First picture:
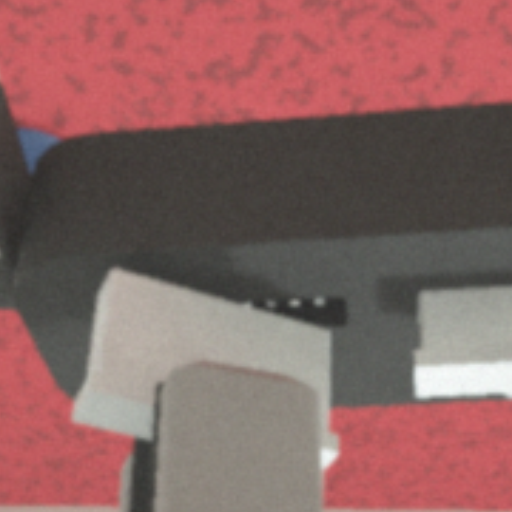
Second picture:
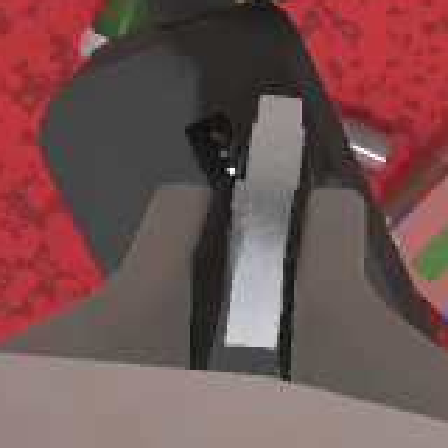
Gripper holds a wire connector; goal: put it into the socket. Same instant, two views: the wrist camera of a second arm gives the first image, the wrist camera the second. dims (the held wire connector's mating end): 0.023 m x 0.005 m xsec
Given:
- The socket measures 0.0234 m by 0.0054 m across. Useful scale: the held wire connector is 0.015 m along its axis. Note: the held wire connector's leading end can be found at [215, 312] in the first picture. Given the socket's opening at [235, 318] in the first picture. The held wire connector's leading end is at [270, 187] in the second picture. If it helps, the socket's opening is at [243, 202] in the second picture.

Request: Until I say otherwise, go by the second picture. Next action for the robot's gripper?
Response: Tilt the wire connector's back end 3° left, pivoting on its leading end. Twist it 31° counterclockwise, as seen from its back end. Move the wire connector 2.7 mm left and 3.6 mm away from the camera. Then push it straight in.

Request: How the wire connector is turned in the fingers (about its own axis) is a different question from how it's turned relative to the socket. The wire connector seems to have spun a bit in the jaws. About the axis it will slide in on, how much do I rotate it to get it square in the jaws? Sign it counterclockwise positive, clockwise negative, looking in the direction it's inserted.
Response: 5°

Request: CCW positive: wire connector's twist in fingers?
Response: -5°
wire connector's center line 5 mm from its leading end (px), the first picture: [212, 352]
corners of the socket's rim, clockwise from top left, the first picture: [118, 309], [345, 296], [349, 326], [130, 338]
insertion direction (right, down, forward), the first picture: [0.01, -0.86, 0.51]
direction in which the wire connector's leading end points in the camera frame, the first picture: [0.02, -0.83, 0.56]
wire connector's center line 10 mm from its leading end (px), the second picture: [266, 222]
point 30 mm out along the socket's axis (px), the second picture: [205, 334]
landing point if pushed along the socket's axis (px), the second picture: [271, 180]
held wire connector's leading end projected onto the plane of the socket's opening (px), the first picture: [216, 294]

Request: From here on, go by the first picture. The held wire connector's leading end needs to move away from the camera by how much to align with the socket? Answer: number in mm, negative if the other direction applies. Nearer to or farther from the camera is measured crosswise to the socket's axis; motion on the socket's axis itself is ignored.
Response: 4.0

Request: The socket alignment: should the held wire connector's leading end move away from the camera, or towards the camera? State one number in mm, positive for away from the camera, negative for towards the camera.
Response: 4.0
